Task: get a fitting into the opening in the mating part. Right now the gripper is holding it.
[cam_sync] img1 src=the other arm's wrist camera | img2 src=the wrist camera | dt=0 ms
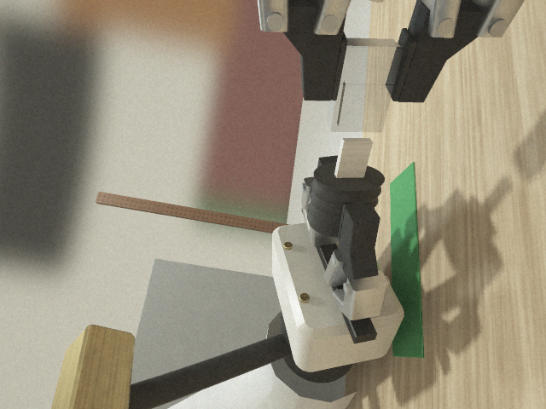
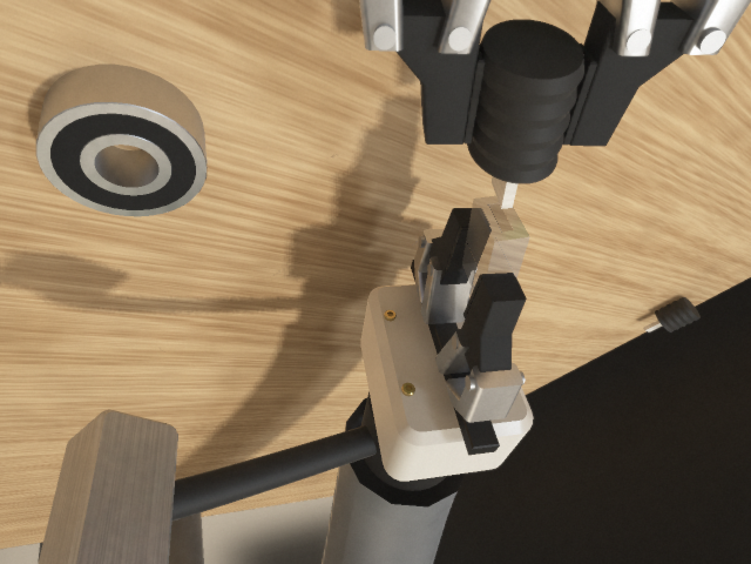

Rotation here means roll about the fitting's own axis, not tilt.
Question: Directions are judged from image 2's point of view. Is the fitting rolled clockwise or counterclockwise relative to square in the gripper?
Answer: Counterclockwise

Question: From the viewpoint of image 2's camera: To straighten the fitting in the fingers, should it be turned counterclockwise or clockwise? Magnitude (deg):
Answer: 4.4 degrees clockwise

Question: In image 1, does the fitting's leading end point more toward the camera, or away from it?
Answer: Toward
